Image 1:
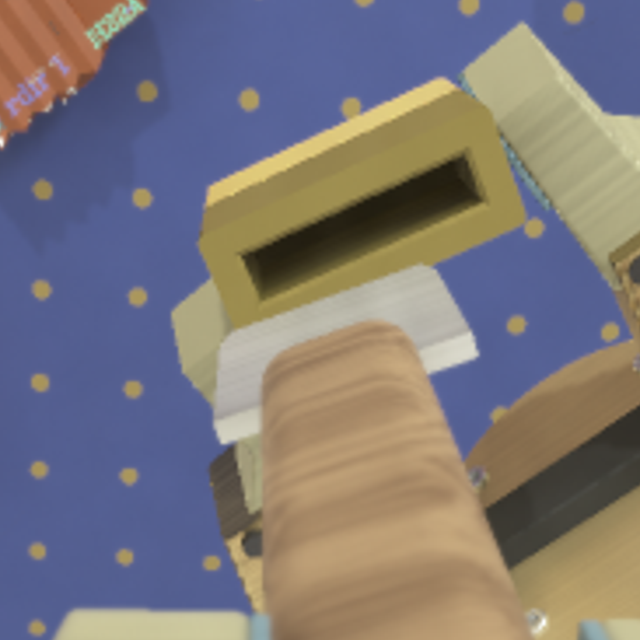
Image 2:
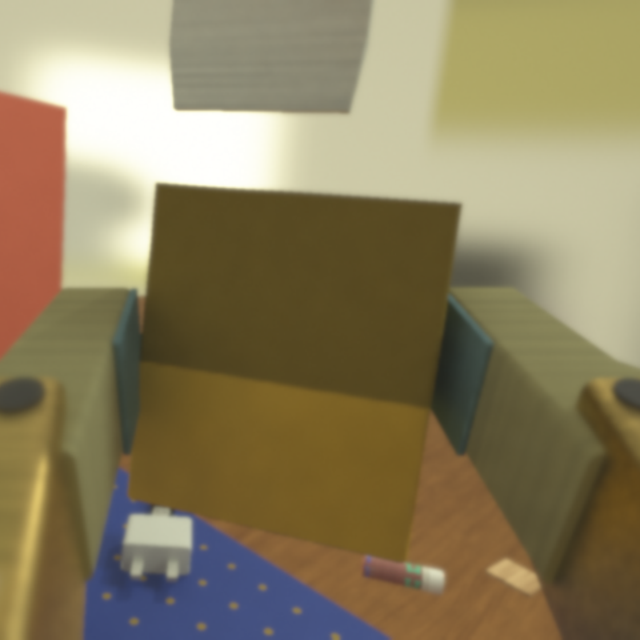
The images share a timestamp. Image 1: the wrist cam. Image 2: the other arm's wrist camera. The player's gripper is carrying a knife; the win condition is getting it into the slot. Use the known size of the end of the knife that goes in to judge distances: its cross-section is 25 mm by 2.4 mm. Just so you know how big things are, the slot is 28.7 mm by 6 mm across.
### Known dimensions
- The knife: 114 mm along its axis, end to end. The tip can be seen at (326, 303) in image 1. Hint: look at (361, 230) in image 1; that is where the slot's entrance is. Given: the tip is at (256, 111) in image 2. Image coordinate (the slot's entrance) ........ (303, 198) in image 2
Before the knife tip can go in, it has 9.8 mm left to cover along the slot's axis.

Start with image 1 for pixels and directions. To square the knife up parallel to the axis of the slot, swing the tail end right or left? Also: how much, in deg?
0°
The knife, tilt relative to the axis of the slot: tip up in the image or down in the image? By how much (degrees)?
0°
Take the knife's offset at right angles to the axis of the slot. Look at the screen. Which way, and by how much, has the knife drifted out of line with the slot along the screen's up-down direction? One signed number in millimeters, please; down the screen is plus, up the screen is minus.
+6.5 mm
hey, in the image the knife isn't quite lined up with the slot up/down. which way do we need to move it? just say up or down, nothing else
up
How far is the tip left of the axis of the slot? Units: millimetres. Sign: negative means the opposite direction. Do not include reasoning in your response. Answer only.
4.3
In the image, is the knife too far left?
Yes
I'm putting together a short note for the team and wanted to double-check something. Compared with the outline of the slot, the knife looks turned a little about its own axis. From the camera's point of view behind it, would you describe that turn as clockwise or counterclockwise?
Clockwise
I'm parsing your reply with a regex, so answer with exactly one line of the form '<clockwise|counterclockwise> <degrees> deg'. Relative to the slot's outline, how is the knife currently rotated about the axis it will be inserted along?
clockwise 4 deg
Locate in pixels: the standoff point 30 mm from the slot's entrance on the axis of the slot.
(380, 281)
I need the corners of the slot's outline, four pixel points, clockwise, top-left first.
(241, 257), (466, 154), (483, 203), (261, 303)
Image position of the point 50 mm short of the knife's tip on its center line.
(352, 430)
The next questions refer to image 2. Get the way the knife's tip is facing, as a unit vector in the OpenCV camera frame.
[-0.10, 0.99, 0.12]
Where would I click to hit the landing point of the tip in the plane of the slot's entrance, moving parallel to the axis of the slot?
(248, 191)
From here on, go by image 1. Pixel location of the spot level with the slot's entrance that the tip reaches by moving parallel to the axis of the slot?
(322, 285)
